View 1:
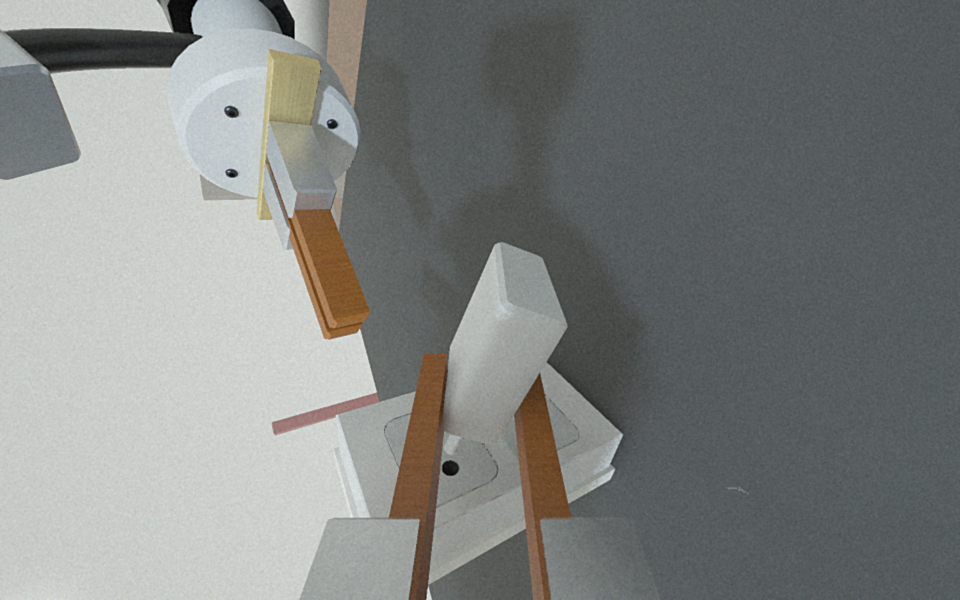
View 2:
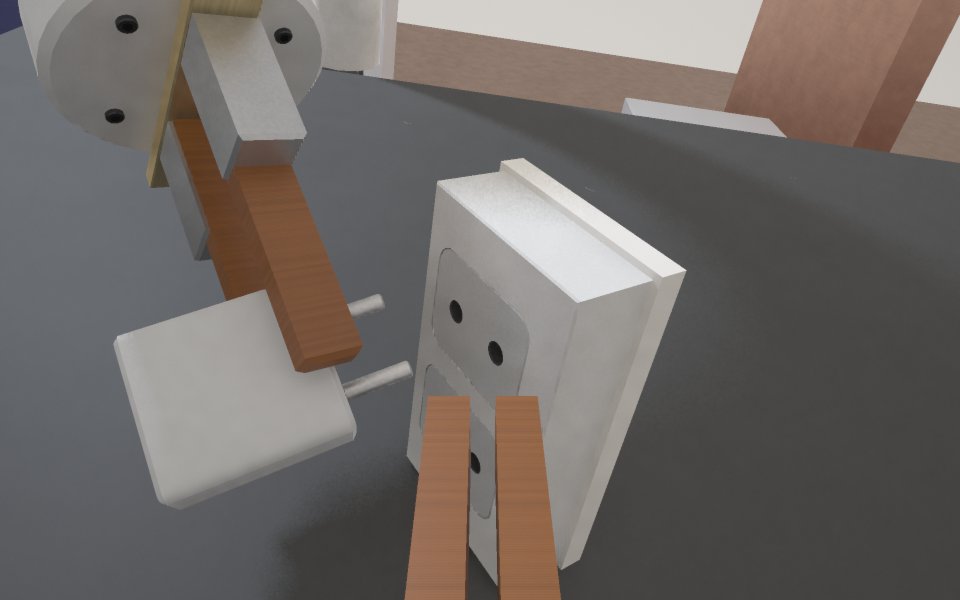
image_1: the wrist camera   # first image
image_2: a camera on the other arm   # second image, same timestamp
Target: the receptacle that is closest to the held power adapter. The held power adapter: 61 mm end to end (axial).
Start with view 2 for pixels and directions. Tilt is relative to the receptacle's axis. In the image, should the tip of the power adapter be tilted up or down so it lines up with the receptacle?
down

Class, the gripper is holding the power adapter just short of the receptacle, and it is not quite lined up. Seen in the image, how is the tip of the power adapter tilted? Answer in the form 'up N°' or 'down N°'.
up 4°

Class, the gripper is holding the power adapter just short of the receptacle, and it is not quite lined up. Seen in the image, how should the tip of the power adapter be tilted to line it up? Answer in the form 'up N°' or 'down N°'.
down 4°

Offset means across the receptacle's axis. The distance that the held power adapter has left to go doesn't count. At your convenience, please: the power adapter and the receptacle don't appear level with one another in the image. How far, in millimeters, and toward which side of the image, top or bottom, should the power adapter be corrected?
Toward the bottom, 5.0 mm

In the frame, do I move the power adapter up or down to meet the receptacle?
down

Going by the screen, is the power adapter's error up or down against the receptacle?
The error is up on the screen.

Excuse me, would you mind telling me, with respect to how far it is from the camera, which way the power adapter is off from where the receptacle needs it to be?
Too far from the camera

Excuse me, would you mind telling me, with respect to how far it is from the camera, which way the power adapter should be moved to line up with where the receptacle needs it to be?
Nearer the camera

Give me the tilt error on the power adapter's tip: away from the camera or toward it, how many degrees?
Toward the camera, 14°

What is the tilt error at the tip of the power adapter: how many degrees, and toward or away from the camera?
14° toward the camera

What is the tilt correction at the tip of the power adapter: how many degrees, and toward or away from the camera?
14° away from the camera
